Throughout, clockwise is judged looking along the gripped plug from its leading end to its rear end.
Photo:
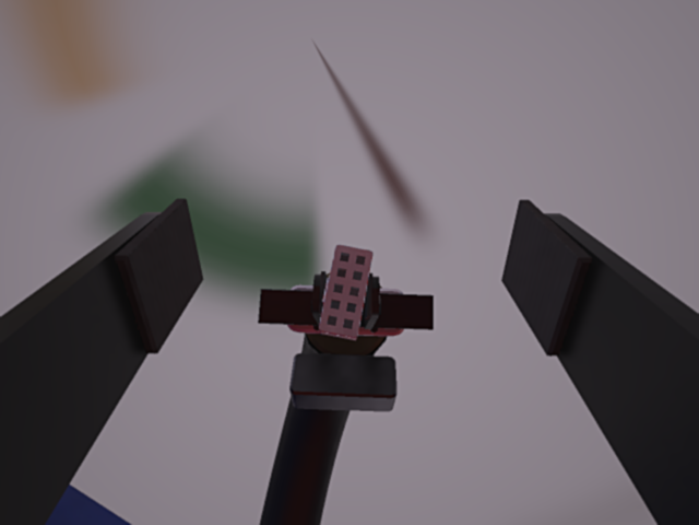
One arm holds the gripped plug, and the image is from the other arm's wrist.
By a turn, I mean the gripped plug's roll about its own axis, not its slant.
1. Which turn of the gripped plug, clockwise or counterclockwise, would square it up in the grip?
counterclockwise
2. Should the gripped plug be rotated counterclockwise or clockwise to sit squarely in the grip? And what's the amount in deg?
counterclockwise, 9°
